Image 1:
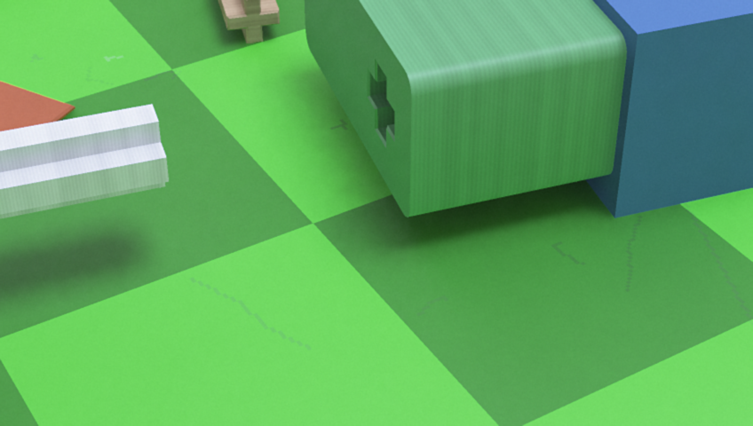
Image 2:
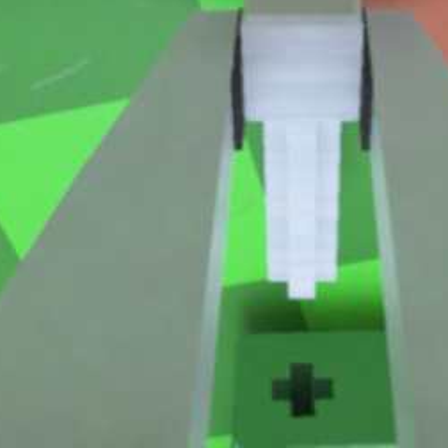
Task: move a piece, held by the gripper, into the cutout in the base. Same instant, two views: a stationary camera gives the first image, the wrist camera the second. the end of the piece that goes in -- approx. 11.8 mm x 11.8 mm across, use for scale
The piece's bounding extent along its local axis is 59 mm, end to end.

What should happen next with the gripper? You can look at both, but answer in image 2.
It's lined up and straight, so push it straight in.

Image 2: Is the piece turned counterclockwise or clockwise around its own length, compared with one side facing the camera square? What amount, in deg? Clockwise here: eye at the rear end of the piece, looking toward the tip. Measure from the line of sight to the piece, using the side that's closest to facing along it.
0°
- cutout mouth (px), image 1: [380, 103]
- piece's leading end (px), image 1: [158, 145]
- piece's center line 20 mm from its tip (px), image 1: [19, 172]
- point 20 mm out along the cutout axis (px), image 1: [252, 128]
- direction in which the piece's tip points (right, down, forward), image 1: [0.95, -0.20, 0.25]
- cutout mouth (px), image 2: [302, 388]
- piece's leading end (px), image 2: [302, 271]
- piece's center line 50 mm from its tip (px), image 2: [302, 37]
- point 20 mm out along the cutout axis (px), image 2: [302, 322]
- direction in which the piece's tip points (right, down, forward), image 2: [0.00, 0.84, 0.55]
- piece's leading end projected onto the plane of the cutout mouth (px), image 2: [302, 388]
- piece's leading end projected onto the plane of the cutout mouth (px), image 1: [380, 103]

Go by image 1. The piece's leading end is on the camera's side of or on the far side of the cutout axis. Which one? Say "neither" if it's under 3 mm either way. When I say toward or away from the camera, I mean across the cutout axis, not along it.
neither
